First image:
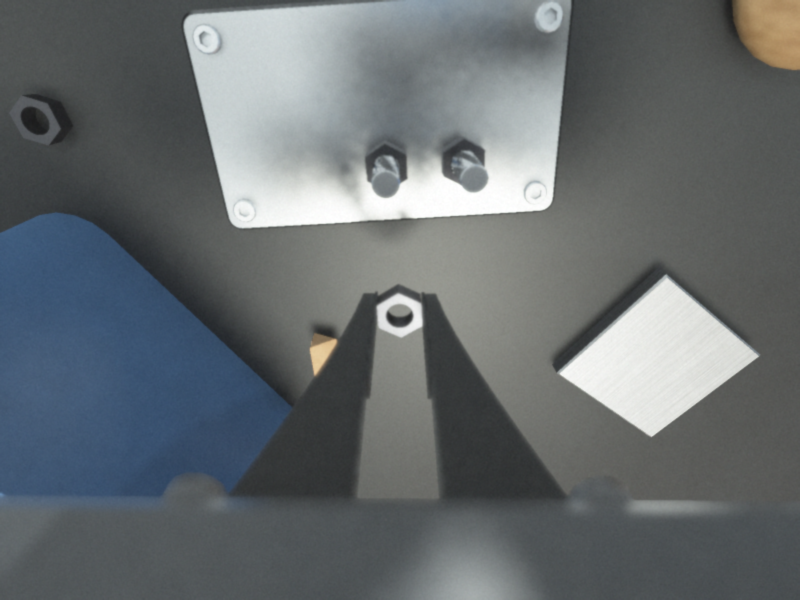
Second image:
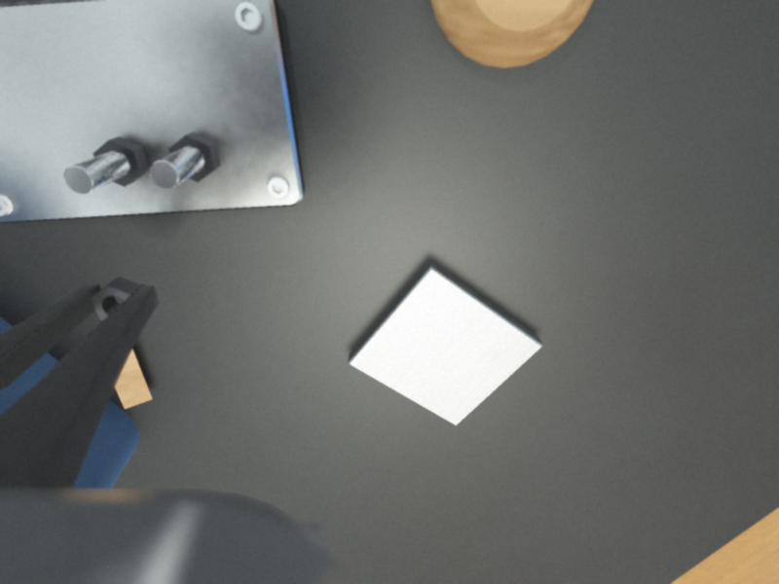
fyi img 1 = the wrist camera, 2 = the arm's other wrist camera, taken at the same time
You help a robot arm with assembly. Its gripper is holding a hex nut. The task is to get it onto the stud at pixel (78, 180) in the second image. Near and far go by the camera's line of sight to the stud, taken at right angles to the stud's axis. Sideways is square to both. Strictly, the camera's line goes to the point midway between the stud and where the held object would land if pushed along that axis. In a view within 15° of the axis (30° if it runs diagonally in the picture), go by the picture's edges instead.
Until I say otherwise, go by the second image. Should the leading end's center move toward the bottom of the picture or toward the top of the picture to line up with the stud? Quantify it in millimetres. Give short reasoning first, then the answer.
Leading end at (127, 296), stud at (78, 180)
Gap along the axis ≈ 0.2 mm
Pushed straight on, it lands at (128, 296)
Its miss has a component of 125.3 px toward the bottom of the picture
Scale that way ≈ 5.02 px/mm
Offset = 125.3 / 5.02 = 25.0 mm
=> Up, 25.0 mm
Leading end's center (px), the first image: (399, 304)
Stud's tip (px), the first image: (385, 185)
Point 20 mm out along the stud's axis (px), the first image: (384, 215)
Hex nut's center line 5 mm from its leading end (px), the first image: (399, 315)
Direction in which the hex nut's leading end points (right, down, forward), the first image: [0.00, -0.47, 0.88]
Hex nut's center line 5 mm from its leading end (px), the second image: (116, 307)
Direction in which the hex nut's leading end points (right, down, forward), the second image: [0.00, -0.47, 0.88]
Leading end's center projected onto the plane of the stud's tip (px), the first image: (399, 304)
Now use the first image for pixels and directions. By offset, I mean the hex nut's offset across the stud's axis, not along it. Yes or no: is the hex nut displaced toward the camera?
No
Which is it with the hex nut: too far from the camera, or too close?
Too far from the camera, 27.4 mm.
